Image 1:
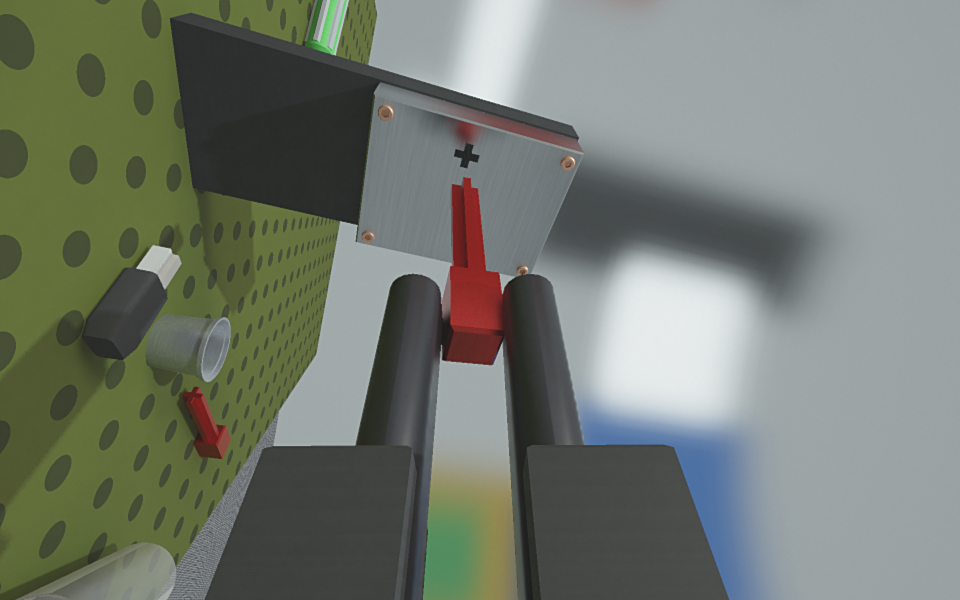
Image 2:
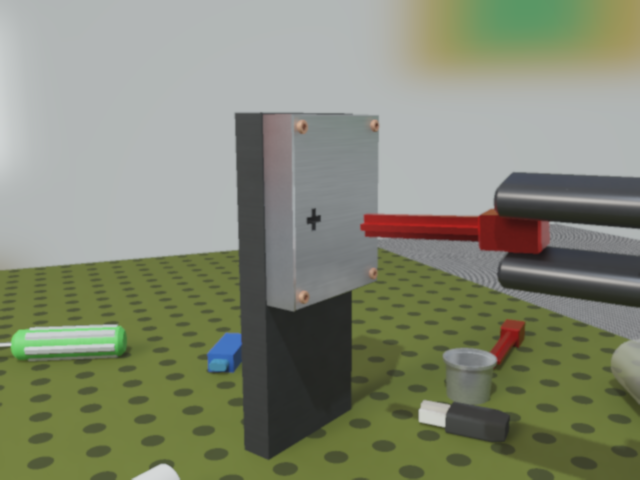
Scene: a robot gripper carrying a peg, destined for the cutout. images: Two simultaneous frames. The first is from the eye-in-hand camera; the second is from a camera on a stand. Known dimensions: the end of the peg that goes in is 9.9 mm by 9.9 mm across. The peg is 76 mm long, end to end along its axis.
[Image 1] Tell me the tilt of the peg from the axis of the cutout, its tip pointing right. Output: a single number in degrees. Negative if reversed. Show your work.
Tip at (464, 188)
50 mm back along its center line: (469, 279)
If it were straight, that would be at (463, 266)
The difference has a component of 5.5 px right
At about 3.5 px/mm, that's 5.5 / 3.5 = 1.6 mm
Its rear end leans asin(1.6 / 50) = 2° that way, so its tip points left
=> -2
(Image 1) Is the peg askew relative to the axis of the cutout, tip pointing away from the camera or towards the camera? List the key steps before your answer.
Tip at (464, 188)
50 mm back along its center line: (469, 279)
If it were straight, that would be at (463, 266)
The difference has a component of 13.9 px away from the camera
At about 2.85 px/mm, that's 13.9 / 2.85 = 4.9 mm
Its rear end leans asin(4.9 / 50) = 6° that way, so its tip points towards the camera
=> towards
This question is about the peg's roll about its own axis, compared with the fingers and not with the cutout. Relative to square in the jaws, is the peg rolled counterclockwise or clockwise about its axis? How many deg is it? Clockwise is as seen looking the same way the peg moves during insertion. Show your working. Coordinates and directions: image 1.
Across its tip, its midline runs from (451, 186) to (477, 191)
Square in the fingers, that would run from (450, 189) to (477, 188)
So it's rolled about 12° clockwise
=> 12° clockwise
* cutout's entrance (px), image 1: (466, 155)
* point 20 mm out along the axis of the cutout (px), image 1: (466, 175)
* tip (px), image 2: (365, 225)
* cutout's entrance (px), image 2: (313, 219)
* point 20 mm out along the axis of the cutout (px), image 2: (349, 223)
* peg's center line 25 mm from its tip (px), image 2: (418, 226)
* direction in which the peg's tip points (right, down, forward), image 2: [-0.84, -0.04, 0.54]
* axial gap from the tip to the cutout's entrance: 26.3 mm
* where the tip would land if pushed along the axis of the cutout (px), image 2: (317, 219)
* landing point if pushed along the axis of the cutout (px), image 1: (464, 161)
